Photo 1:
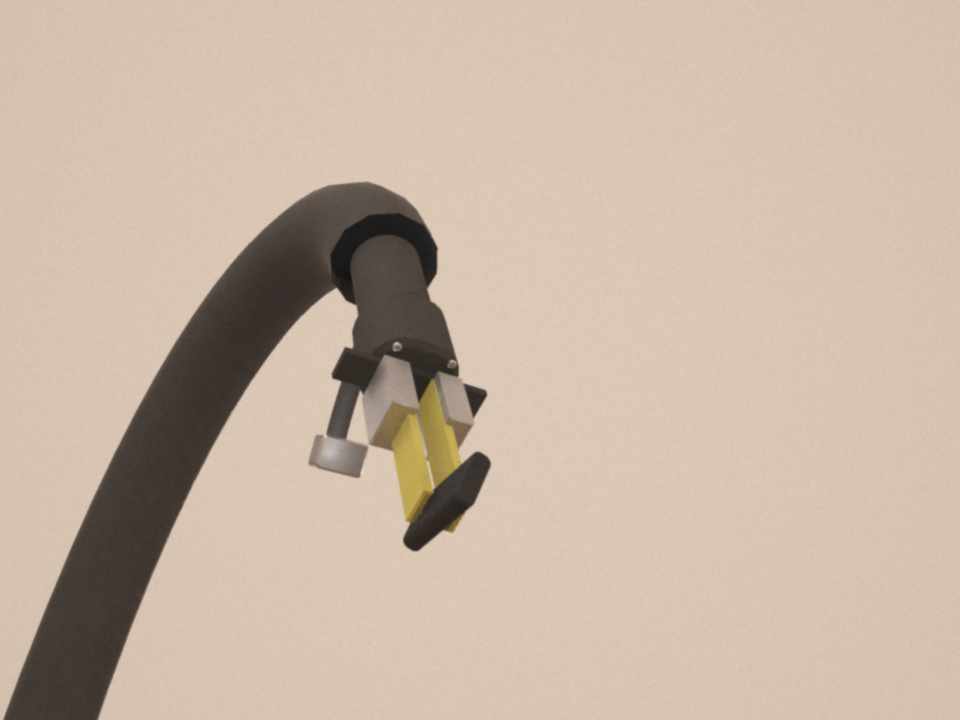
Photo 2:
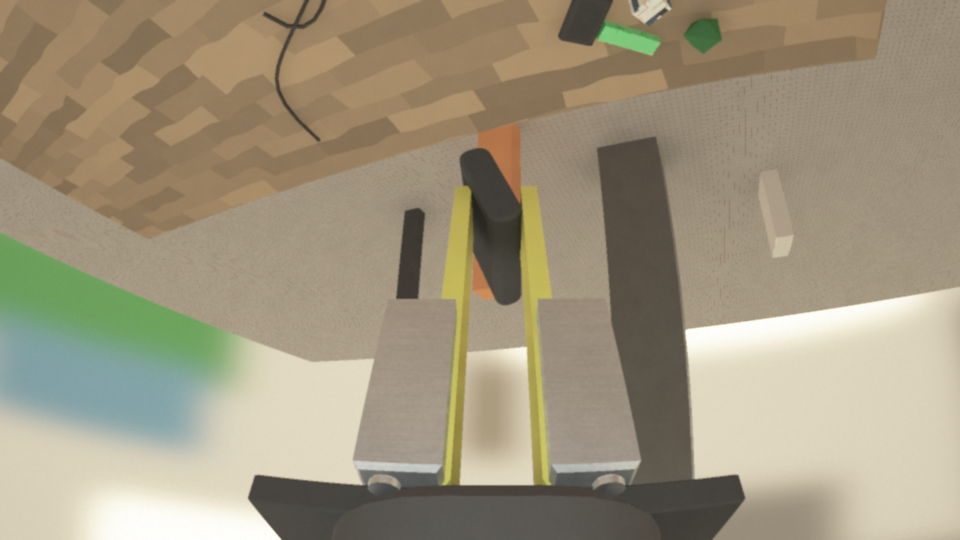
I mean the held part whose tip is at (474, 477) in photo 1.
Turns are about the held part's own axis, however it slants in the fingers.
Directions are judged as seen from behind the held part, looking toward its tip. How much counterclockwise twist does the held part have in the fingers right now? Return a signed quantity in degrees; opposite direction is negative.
22.2
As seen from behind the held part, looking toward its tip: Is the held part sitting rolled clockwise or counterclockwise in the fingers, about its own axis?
counterclockwise
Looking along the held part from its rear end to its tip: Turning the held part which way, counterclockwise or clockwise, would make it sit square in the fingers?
clockwise
